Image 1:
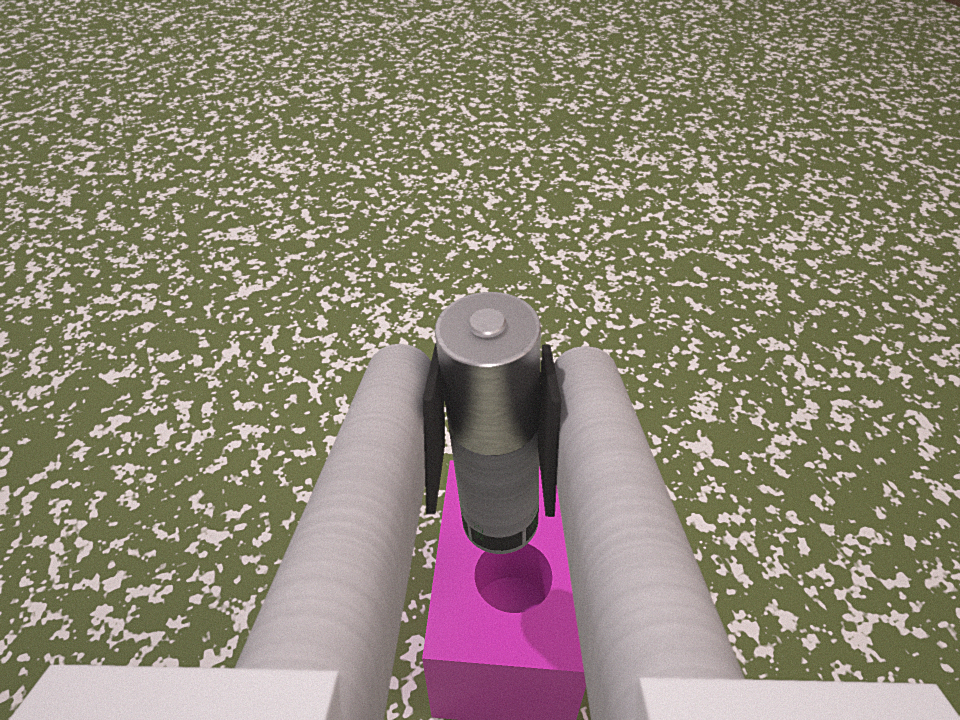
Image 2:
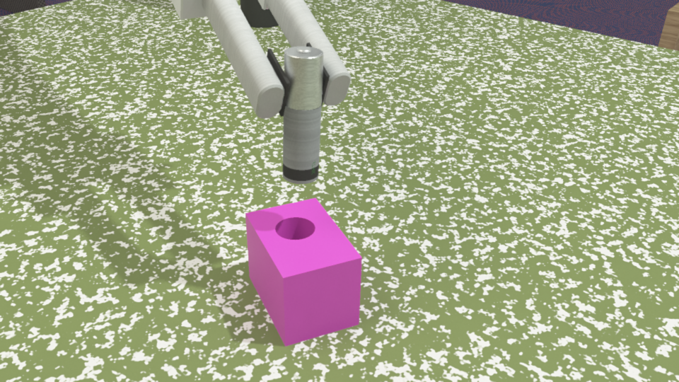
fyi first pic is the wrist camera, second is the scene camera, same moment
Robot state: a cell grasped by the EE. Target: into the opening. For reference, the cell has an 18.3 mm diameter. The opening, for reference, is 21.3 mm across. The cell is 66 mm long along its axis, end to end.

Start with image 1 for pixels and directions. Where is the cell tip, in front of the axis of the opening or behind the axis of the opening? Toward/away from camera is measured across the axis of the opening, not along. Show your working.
Image 1: tip at (500, 519), opening at (513, 575)
Image 2: tip at (300, 176), opening at (295, 228)
Let g be the gap along the axis, d the offset away from image 1's camera, and s the offset to the right in image 1
s ≈ -4.0 mm
In image 1 it looks 12.5 mm out along the axis: 0.46 g + 0.89 d + 0.02 s = 12.5
In image 2 it looks 26.5 mm out along the axis: 0.82 g - 0.53 d - 0.2 s = 26.5
Solving: g = 30.3 mm, d = -1.5 mm
So: In front

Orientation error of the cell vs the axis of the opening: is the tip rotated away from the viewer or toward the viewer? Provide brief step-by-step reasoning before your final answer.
If it were straight, the cell would be seen about 31° from end-on
It's seen about 30° from end-on
Its upper end leans 31 - 30 = 1° toward the viewer, so its tip points away from the viewer
So: Away

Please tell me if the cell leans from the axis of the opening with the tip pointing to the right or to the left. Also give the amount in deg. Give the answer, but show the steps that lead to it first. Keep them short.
Tip at (500, 519)
50 mm back along its center line: (491, 382)
If it were straight, that would be at (505, 377)
The difference has a component of 13.5 px to the left
At about 5.32 px/mm, that's 13.5 / 5.32 = 2.5 mm
Its upper end leans asin(2.5 / 50) = 3° that way, so its tip points to the right
So: 3° right
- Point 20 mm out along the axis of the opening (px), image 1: (515, 537)
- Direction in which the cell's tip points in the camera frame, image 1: [0.06, 0.68, 0.73]
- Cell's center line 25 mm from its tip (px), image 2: (301, 131)
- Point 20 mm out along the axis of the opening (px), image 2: (294, 196)
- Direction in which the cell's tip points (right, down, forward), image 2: [-0.05, 0.87, 0.48]
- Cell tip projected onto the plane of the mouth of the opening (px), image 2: (301, 225)
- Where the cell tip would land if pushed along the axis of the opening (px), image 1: (498, 579)

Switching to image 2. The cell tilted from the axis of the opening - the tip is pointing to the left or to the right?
Left

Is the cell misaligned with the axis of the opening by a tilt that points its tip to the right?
No
